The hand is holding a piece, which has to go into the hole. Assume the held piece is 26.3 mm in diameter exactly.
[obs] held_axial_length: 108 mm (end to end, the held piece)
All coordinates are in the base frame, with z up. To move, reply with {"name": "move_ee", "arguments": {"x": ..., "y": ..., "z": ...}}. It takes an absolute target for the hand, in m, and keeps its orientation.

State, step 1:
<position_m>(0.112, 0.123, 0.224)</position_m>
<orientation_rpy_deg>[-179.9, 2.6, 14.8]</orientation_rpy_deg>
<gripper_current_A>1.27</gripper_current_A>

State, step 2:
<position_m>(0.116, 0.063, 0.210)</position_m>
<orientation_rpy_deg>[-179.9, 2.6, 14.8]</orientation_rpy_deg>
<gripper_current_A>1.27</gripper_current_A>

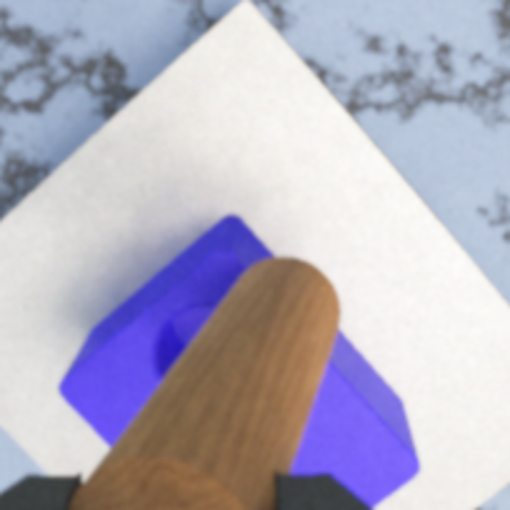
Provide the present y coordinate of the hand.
0.063
